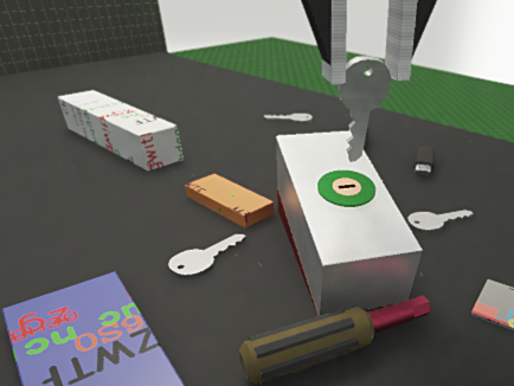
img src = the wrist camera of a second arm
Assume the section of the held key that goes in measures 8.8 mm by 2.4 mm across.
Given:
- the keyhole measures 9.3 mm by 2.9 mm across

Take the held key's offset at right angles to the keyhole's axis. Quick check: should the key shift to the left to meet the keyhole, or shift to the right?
It should shift to the left.

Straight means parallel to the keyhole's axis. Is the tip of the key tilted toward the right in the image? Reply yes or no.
no

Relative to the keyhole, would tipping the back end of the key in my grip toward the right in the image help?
No

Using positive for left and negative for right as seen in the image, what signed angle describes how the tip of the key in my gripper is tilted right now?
3°

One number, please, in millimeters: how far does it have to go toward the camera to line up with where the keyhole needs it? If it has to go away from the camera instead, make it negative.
-3.0 mm
